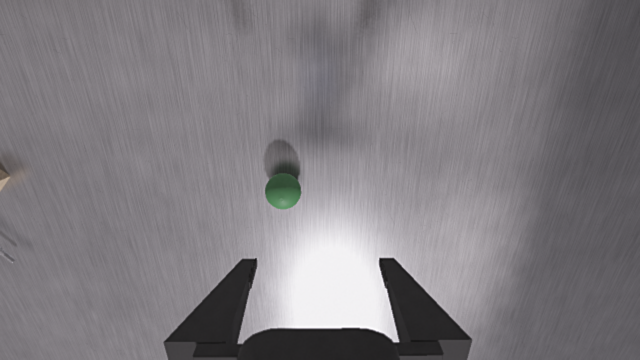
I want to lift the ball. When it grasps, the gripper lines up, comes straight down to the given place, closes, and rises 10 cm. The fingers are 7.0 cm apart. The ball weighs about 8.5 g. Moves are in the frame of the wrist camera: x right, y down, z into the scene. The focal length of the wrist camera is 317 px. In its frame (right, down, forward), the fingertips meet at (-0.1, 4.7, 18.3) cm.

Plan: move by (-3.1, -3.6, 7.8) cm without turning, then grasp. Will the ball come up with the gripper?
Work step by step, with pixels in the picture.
Open fingertips: (238, 193) and (323, 193)
Their height above the table: 1.7 cm
Way in: clear.
The fingers overlap it by 1.3 cm from their tips.
Width at the pads: 2.8 cm
Once gripped, the pads press on it about 10° from head-on.
Weight: about 8.5 g
Center of mass: (283, 191), 0.1 cm horizontally from the middle of where it's gripped
The pads can hold that.
Answer: Yes

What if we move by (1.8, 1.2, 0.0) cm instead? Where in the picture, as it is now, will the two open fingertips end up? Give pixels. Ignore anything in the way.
(288, 282) and (409, 281)

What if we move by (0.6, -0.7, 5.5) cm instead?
(279, 233) and (372, 233)

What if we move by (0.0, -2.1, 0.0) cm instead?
(257, 224) and (378, 223)

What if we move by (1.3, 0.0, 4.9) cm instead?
(288, 244) and (383, 243)

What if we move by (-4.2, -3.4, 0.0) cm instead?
(185, 202) and (306, 201)

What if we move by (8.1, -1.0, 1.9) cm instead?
(391, 237) and (500, 236)

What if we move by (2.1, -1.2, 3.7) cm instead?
(297, 230) and (398, 230)

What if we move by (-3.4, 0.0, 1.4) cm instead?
(206, 255) and (319, 254)
